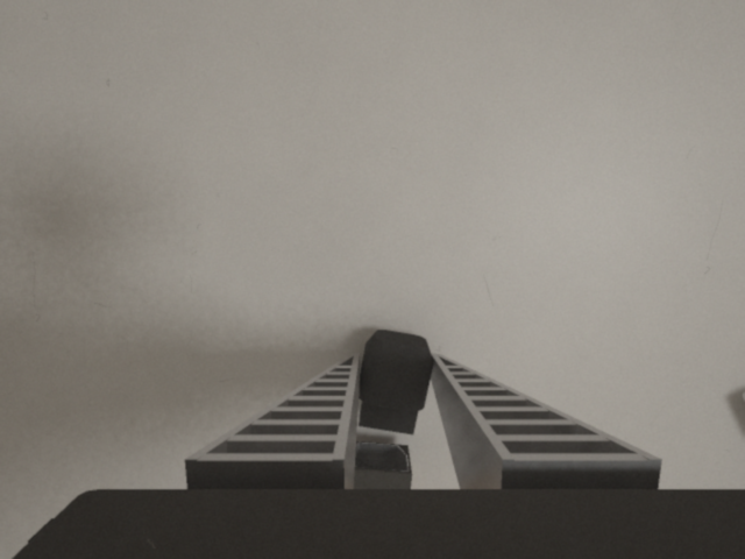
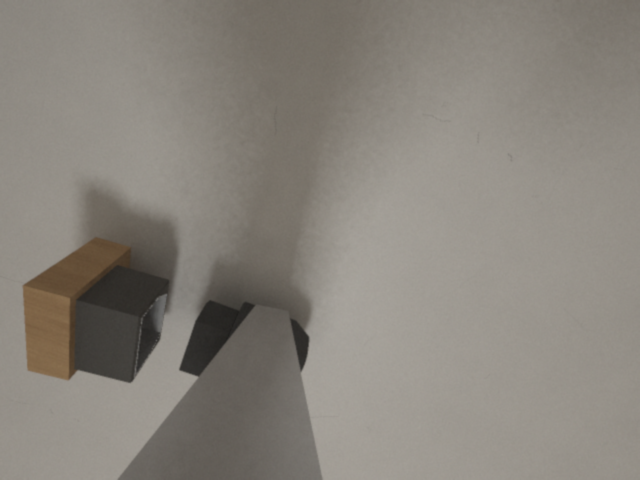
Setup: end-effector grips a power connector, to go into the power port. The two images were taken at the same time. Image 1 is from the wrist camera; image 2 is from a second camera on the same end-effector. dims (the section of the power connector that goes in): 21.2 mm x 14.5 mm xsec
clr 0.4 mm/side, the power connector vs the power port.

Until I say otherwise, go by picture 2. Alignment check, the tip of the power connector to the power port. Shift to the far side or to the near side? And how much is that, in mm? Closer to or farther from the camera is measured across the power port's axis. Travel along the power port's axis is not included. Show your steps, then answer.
Picture 2: tip at (195, 330), power port at (151, 330)
Picture 1: tip at (385, 420), power port at (378, 455)
Let g be the gap along the axis, d the offset away from picture 2's camera, and s the offset downward in picture 2
s ≈ -3.2 mm
In picture 2 it looks 12.2 mm out along the axis: 0.97 g + 0.25 d = 12.2
In picture 1 it looks 1.5 mm across the axis (right is positive): 0.65 d + 0.76 s = 1.5
Solving: g = 11.0 mm, d = 6.0 mm
So: 6.0 mm to the near side
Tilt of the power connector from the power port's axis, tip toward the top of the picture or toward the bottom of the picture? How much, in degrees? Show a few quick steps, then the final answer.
Tip at (195, 330)
10 mm back along its center line: (225, 341)
If it were straight, that would be at (226, 338)
The difference has a component of 2.5 px toward the bottom of the picture
At about 3.3 px/mm, that's 2.5 / 3.3 = 0.8 mm
Its back end leans asin(0.8 / 10) = 5° that way, so its tip points toward the top of the picture
So: 5° up
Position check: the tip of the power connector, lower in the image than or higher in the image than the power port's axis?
Higher
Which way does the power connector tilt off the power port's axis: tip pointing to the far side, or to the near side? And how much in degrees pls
3° to the near side
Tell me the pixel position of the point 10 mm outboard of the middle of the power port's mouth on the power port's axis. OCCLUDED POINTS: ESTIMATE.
(185, 339)
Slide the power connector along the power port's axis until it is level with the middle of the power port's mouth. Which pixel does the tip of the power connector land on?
(160, 321)
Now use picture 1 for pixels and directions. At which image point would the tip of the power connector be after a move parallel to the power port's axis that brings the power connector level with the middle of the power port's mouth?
(383, 446)
